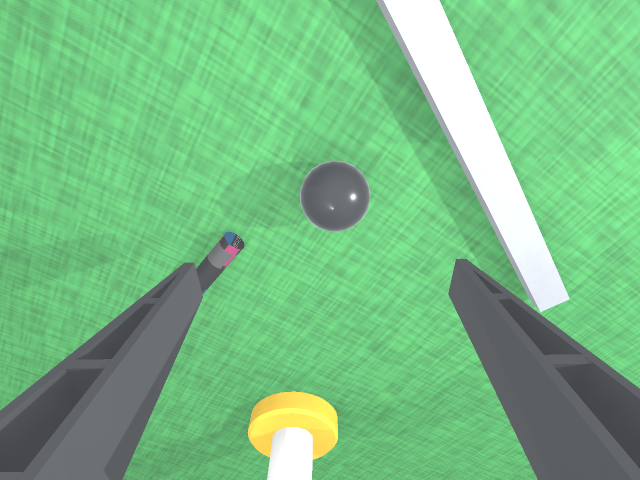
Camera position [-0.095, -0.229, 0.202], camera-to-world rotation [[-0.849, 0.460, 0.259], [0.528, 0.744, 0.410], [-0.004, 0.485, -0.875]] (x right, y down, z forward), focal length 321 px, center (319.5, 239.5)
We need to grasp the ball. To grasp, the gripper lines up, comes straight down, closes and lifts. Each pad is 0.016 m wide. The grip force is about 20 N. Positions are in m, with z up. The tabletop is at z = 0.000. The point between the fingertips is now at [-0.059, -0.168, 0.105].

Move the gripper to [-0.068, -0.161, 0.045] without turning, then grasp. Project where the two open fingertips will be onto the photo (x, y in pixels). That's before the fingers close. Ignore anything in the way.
[256, 216] and [431, 213]

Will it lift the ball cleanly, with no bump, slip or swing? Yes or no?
No

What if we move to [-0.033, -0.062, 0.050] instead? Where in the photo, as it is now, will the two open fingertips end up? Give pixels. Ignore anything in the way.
[303, 357] and [442, 355]

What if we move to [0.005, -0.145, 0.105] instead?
[127, 375] and [333, 373]

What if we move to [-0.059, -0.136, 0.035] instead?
[274, 248] and [430, 246]

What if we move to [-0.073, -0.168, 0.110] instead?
[222, 272] and [493, 268]
